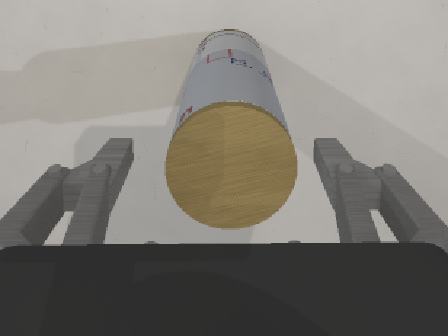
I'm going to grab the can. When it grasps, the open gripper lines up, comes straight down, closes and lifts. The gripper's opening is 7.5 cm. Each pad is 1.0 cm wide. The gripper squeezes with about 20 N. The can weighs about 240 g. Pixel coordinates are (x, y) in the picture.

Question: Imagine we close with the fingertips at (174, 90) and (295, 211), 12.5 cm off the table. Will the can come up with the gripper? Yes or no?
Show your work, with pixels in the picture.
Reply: Way in: clear.
The fingers overlap it by 0.9 cm from their tips.
Width at the pads: 5.2 cm
Once gripped, the pads press on it head-on.
Weight: about 240 g
Center of mass: (230, 100), 0.3 cm horizontally from the middle of where it's gripped
The pads can hold that.
Answer: Yes
